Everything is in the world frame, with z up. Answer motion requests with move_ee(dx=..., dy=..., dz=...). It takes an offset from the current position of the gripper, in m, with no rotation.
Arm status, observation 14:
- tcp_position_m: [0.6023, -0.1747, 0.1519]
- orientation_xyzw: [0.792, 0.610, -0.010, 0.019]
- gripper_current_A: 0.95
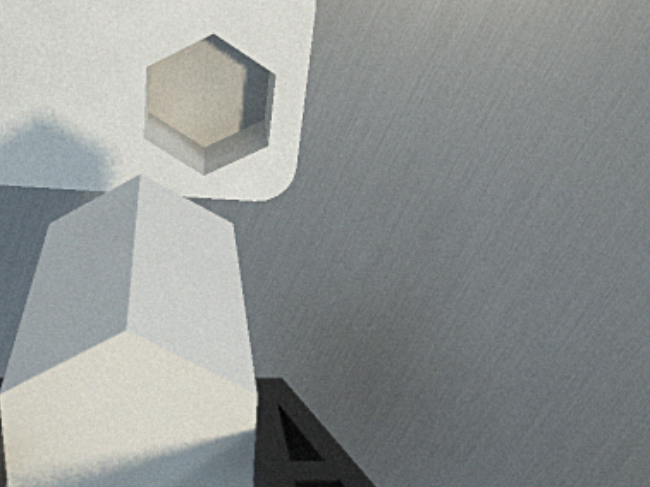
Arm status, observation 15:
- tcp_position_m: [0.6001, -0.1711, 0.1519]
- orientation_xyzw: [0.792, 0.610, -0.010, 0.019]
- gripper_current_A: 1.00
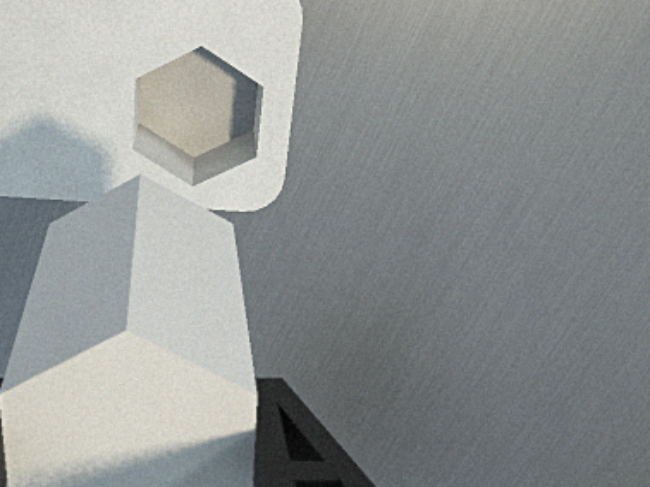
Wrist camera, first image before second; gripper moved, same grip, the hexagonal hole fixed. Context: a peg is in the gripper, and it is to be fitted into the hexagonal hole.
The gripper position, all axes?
[0.6001, -0.1711, 0.1519]
